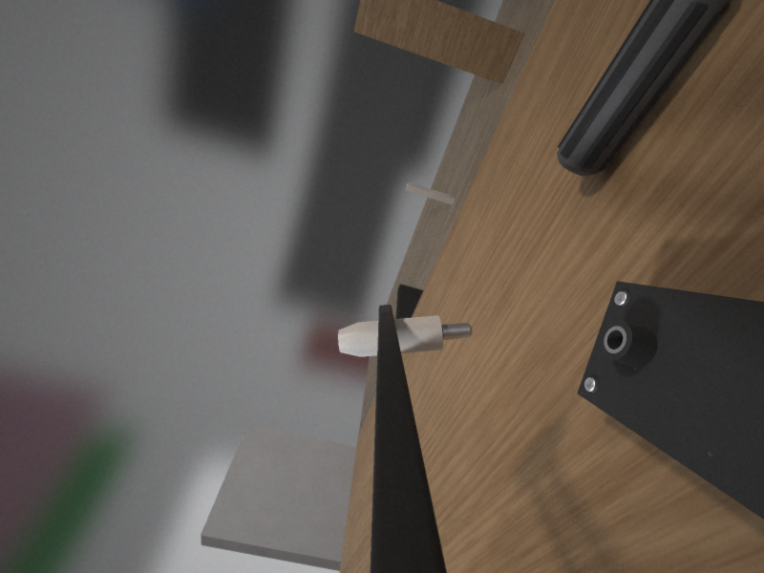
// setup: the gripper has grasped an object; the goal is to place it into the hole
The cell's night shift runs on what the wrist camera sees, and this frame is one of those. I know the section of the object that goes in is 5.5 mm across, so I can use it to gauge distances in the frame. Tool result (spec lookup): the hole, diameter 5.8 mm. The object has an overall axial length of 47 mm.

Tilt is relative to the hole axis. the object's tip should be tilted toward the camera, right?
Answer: no
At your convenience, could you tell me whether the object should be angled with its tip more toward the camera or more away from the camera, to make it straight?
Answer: Away
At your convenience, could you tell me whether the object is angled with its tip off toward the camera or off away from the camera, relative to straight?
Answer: Toward
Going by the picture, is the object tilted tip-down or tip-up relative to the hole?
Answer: tip-up
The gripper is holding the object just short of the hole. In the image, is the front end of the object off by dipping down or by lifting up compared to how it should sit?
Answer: up
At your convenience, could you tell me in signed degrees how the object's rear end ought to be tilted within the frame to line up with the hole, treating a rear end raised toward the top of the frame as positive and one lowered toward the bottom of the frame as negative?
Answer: +20°
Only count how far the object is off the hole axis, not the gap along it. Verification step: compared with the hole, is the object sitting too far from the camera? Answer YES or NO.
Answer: YES
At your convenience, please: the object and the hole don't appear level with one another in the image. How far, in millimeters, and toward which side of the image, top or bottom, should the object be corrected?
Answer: Toward the top, 9.3 mm
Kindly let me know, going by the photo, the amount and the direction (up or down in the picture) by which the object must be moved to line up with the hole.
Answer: Up, 9.3 mm
